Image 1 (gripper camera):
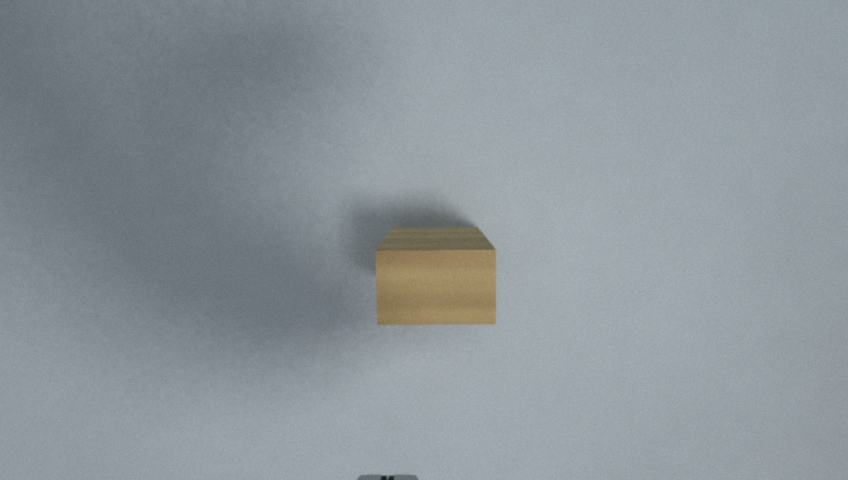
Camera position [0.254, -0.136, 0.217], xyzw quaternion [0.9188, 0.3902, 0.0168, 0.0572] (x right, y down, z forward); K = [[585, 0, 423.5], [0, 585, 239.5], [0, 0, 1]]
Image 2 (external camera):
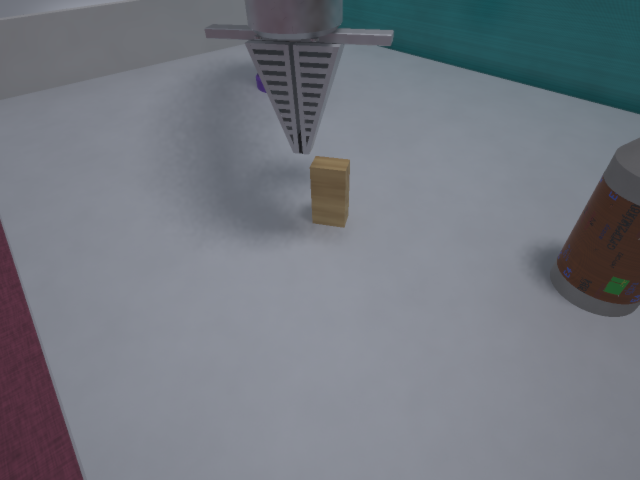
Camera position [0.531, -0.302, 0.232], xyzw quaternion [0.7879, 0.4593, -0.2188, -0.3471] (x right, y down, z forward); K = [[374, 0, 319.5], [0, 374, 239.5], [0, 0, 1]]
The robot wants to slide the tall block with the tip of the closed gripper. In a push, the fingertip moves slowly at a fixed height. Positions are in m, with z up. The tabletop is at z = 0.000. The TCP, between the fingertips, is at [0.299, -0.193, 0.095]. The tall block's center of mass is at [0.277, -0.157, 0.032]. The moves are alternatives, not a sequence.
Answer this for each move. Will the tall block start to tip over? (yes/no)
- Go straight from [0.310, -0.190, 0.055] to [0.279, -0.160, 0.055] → yes
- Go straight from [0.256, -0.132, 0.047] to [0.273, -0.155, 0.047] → yes
